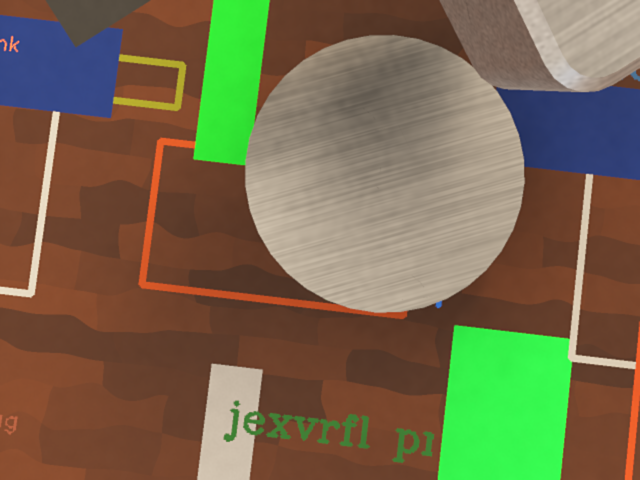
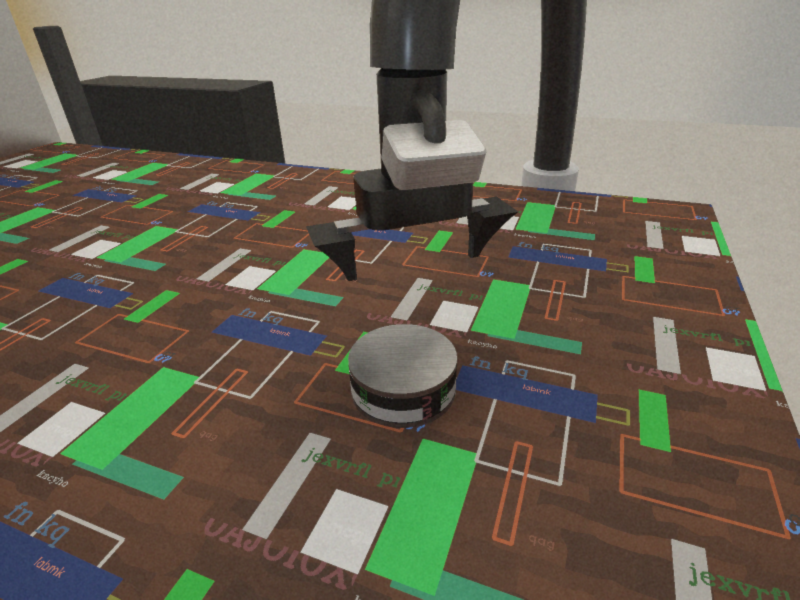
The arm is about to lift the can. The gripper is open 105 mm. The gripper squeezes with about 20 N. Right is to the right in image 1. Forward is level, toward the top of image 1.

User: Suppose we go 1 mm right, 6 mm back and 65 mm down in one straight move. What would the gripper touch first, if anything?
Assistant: Nothing
